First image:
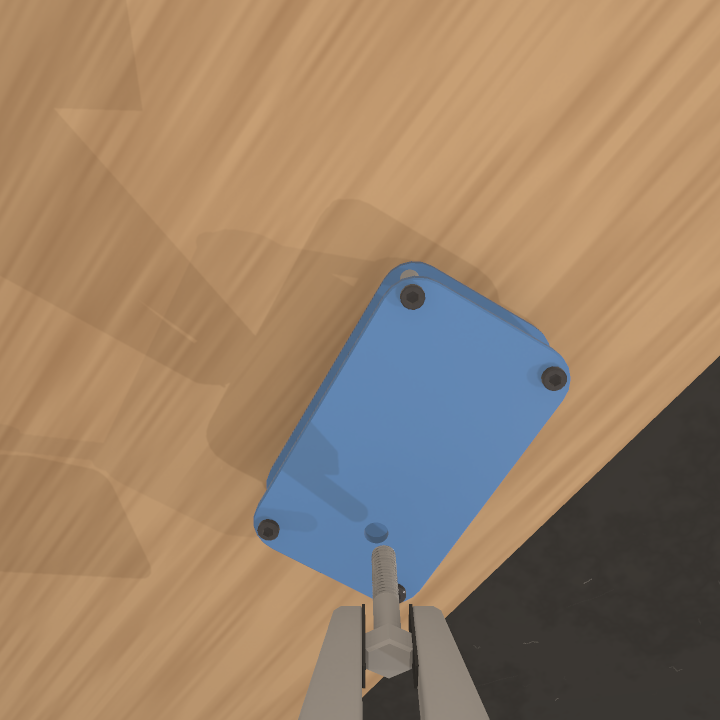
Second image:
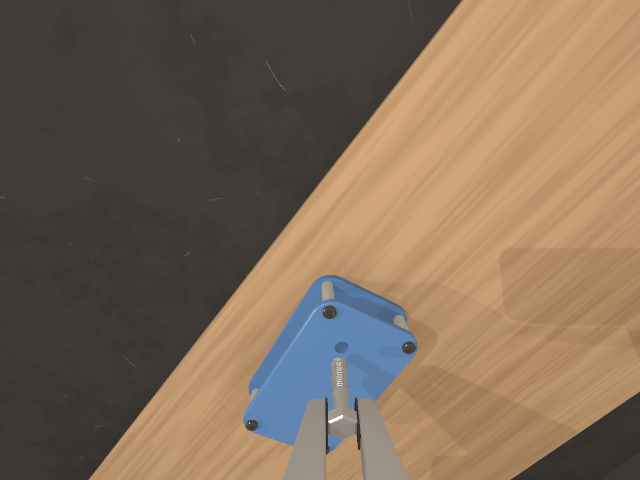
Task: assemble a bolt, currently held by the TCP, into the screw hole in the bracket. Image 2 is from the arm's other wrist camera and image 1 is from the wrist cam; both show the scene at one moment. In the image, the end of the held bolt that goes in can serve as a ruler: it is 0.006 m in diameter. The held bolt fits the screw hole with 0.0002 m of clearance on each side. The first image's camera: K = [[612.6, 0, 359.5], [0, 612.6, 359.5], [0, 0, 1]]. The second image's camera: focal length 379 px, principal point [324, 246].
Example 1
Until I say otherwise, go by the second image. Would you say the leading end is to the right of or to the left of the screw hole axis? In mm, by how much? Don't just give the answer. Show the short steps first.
Leading end at [339, 363], screw hole at [342, 347]
Gap along the axis ≈ 8.9 mm
Pushed straight in, it lands at [337, 348]
Its miss has a component of 4.7 px to the left
Scale that way ≈ 2.4 px/mm
Offset = 4.7 / 2.4 = 2.0 mm
So: left, 2.0 mm
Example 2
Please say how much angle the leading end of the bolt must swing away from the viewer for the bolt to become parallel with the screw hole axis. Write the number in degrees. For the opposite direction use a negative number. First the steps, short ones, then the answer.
If it were straight, the bolt would be seen about 43° from end-on
It's seen about 40° from end-on
Its back end leans 43 - 40 = 3° toward the viewer, so its leading end points away from the viewer
So: -3
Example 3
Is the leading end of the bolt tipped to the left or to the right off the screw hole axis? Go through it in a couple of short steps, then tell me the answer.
Leading end at [339, 363]
30 mm back along its center line: [342, 425]
If it were straight, that would be at [346, 429]
The difference has a component of 3.3 px to the left
At about 3.09 px/mm, that's 3.3 / 3.09 = 1.1 mm
Its back end leans asin(1.1 / 30) = 2° that way, so its leading end points to the right
So: right
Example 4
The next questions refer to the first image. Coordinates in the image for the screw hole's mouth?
[376, 533]
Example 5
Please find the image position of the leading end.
[383, 554]
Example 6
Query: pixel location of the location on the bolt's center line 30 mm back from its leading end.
[388, 655]
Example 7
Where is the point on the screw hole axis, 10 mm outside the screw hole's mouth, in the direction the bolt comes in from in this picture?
[375, 557]
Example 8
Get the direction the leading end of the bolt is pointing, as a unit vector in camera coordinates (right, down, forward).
[0.00, -0.38, 0.92]
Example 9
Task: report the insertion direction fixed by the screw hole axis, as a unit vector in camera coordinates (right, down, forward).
[0.04, -0.33, 0.94]
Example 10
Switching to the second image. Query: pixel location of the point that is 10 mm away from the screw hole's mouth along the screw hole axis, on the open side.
[344, 364]
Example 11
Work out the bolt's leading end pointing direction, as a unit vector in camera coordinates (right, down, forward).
[0.00, -0.38, 0.92]
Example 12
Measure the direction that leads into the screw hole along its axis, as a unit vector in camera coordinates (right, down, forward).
[-0.04, -0.44, 0.90]
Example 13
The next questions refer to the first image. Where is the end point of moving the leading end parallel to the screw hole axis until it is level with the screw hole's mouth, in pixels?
[383, 532]
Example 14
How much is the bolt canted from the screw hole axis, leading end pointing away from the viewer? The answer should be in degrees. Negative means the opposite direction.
-3
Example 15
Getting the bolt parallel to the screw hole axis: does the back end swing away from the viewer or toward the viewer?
toward
